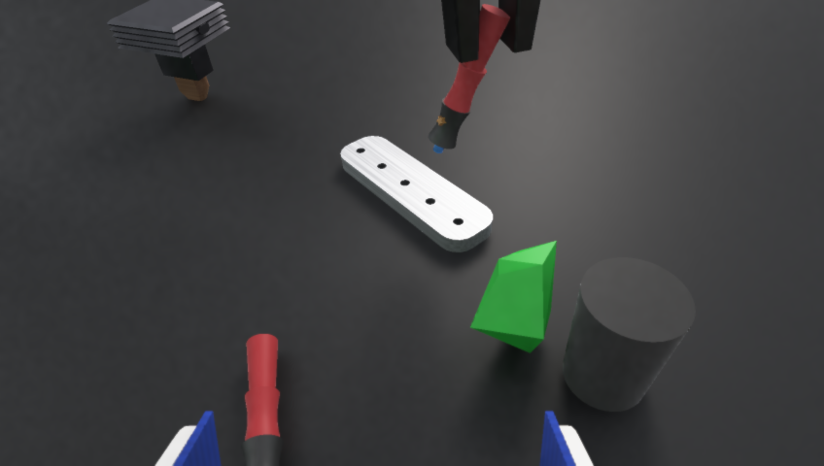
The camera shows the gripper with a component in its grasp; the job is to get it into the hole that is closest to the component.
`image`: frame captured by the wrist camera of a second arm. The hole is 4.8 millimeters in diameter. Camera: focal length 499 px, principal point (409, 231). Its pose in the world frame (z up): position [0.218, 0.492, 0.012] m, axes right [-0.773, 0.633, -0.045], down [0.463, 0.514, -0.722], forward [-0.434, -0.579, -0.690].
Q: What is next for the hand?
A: Swing the component's top 20.8 degrees left and 4.7 degrees towards the camera, pivoting on its tip. Shift the component 3.4 mm left. Then push it straight in.
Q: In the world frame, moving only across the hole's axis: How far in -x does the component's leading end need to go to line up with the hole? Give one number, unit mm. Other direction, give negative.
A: -2.8
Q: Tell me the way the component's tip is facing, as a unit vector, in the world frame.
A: [0.32, -0.18, -0.93]
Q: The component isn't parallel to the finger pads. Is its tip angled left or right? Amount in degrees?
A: 22.8 degrees left
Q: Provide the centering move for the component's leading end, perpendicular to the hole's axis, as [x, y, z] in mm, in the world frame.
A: [2.8, -2.0, 0.0]
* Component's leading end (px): (437, 150)
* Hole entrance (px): (430, 201)
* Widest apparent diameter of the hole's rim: 10 px
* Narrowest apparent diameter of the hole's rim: 7 px
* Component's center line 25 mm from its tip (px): (460, 97)
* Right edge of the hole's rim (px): (435, 201)
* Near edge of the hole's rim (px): (430, 204)
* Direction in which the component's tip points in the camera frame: [-0.31, 0.73, 0.61]
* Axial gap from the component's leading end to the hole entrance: 27.4 mm
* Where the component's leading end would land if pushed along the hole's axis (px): (437, 200)
